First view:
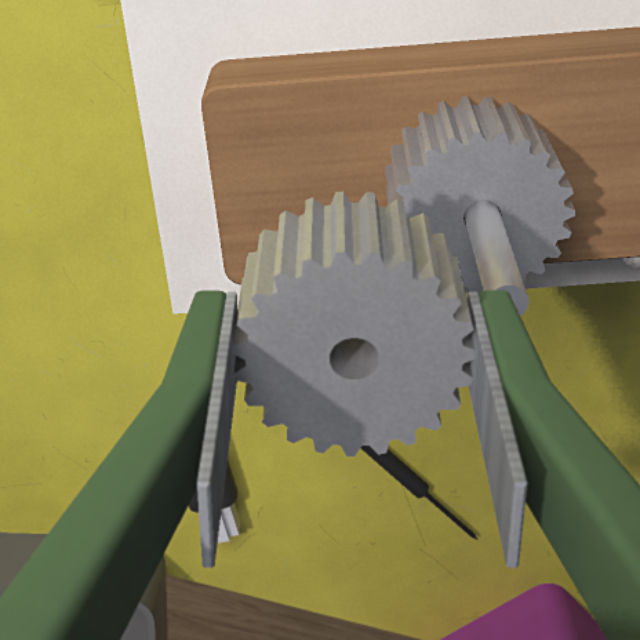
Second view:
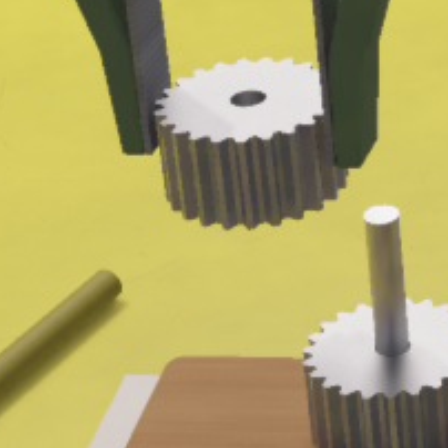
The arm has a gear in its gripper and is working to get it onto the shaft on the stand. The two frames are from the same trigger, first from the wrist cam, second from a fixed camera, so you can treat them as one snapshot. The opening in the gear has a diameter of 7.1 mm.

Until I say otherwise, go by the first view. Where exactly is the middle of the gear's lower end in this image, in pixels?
(351, 289)
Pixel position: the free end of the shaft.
(508, 302)
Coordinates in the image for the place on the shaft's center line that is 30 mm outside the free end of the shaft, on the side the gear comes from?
(544, 422)
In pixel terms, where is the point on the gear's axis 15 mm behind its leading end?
(353, 344)
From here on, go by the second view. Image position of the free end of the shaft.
(381, 214)
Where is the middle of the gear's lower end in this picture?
(258, 184)
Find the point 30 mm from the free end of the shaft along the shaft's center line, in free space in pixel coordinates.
(368, 74)
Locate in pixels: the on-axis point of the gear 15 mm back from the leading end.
(250, 115)
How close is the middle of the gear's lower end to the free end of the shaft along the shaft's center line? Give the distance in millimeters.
3 mm
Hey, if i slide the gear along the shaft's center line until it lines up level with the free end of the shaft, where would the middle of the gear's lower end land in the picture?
(259, 195)
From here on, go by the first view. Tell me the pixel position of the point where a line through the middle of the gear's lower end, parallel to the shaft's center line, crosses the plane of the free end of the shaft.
(351, 281)
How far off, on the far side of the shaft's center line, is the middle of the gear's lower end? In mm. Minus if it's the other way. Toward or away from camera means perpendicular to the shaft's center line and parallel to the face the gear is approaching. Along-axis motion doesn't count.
-9
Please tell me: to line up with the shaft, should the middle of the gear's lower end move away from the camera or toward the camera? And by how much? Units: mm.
Away, 9 mm
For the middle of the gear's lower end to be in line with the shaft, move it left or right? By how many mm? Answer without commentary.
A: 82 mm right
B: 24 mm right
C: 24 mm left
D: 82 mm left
B
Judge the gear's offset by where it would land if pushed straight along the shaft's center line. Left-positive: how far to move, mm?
-24 mm
